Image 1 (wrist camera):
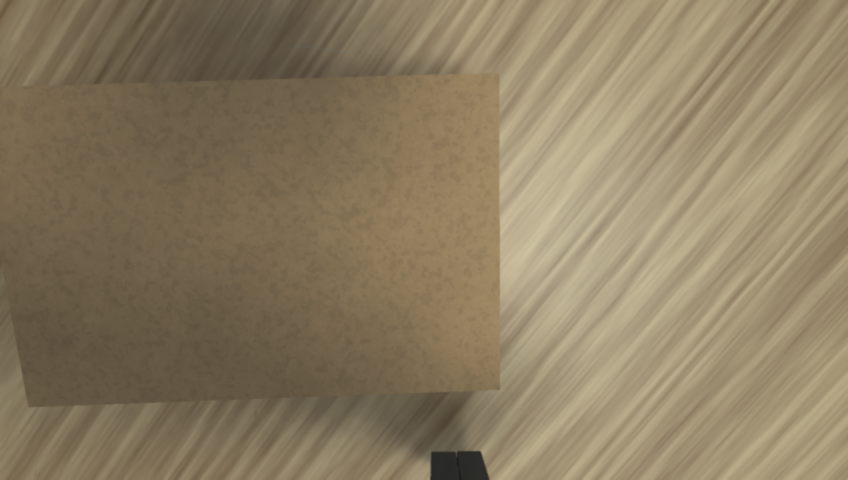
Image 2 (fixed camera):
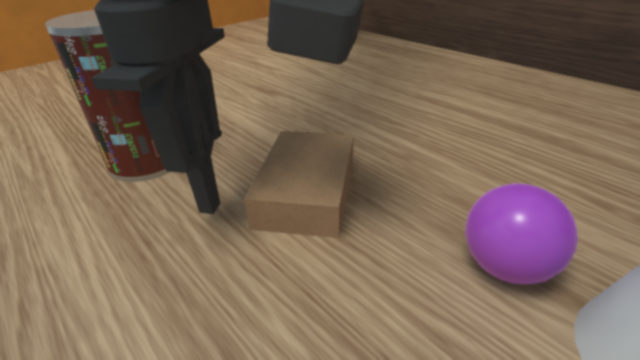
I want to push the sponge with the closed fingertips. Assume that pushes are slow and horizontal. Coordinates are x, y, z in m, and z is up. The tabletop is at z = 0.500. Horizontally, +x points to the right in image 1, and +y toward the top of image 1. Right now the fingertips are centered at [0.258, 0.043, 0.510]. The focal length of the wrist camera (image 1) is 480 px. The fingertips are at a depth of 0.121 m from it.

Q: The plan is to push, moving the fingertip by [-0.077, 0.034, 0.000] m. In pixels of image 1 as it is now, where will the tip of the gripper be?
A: [132, 345]

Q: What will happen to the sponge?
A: It slides, and turns clockwise by about 10° (seen from above).

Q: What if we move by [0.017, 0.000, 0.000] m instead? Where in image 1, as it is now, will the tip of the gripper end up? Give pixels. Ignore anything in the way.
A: [524, 470]

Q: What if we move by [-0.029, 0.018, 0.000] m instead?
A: [336, 404]
